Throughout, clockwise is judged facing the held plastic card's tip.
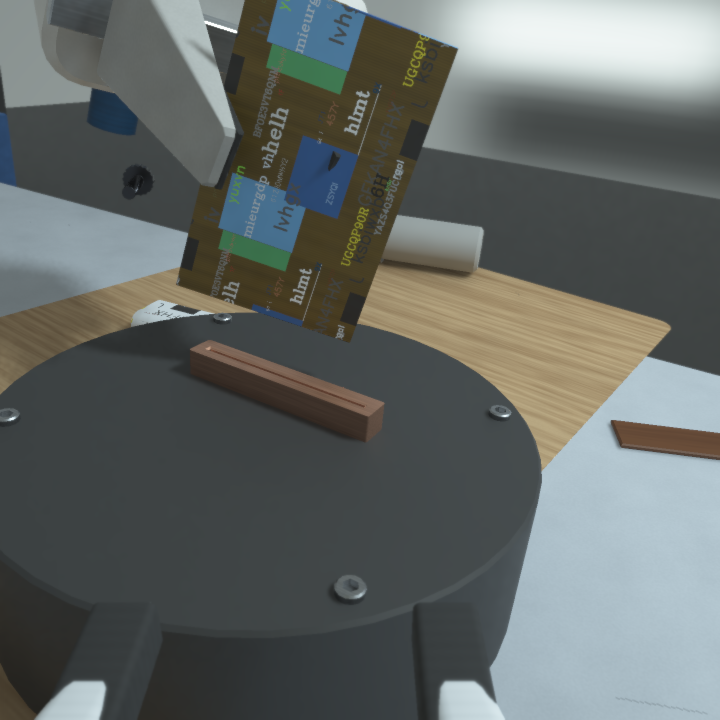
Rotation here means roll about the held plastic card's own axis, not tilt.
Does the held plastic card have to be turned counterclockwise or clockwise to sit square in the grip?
clockwise
